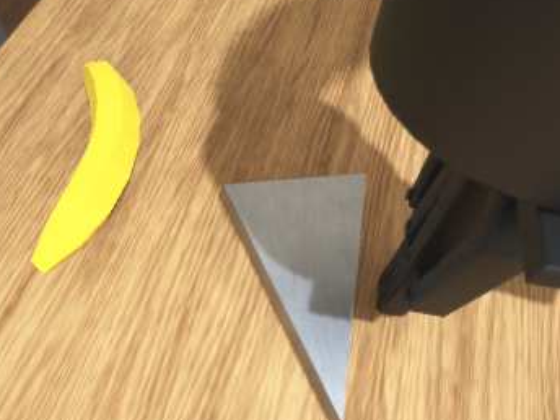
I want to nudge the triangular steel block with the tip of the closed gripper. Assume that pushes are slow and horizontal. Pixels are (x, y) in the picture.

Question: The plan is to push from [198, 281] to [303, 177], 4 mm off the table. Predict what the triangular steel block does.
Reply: It slides, and turns clockwise by about 40° (seen from above).
